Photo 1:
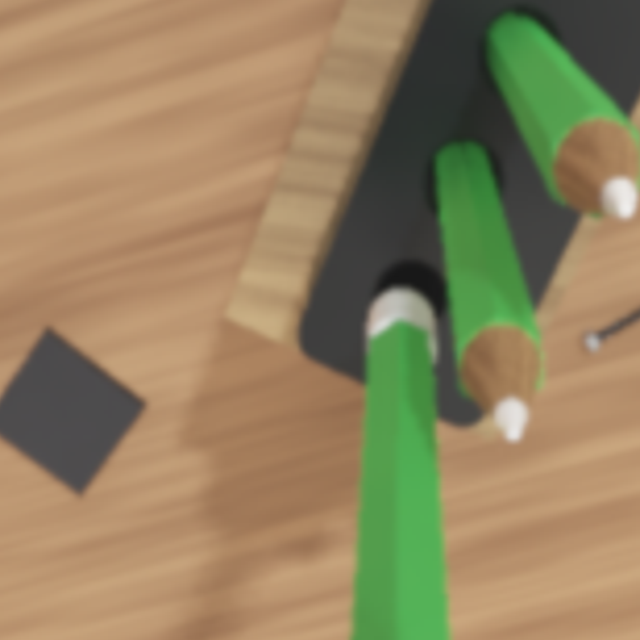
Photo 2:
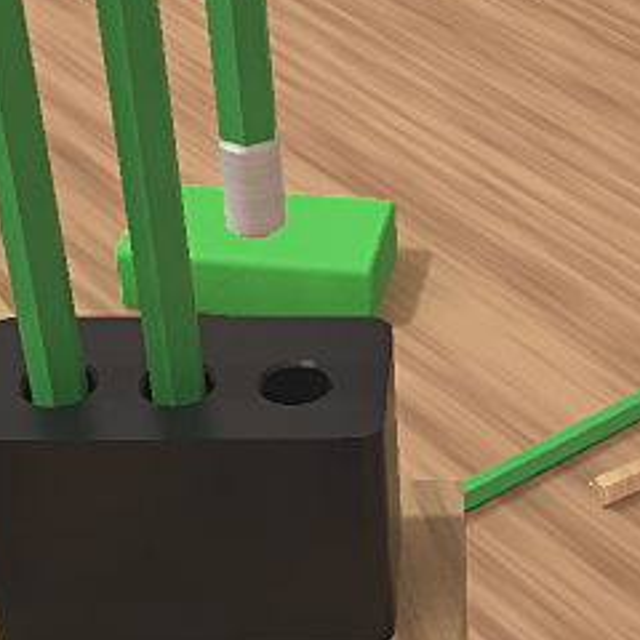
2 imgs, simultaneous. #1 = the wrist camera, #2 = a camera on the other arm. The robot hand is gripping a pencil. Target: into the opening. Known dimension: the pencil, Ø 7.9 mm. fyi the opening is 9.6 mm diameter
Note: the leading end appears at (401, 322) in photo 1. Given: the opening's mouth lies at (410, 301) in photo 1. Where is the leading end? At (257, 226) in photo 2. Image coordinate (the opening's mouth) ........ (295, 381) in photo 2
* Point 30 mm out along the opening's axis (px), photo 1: (411, 357)

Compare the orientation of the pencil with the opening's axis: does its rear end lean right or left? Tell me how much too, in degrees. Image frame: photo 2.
0 degrees

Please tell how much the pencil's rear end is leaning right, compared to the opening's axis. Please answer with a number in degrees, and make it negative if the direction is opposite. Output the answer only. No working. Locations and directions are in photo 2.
0
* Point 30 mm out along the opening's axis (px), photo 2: (280, 204)

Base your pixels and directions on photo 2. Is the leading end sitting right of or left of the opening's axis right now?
Left

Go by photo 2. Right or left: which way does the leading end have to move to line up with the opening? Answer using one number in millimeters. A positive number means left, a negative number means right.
-3.3
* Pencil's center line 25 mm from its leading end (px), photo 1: (401, 378)
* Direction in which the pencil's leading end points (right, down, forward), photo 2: [-0.06, 0.81, 0.58]
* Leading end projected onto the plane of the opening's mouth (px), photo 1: (401, 272)
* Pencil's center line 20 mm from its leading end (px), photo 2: (244, 94)
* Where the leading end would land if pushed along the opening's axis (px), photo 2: (273, 393)

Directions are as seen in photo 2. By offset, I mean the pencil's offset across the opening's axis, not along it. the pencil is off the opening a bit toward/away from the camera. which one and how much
toward, 2.3 mm

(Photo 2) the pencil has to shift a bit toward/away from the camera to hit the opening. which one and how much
away, 2.3 mm
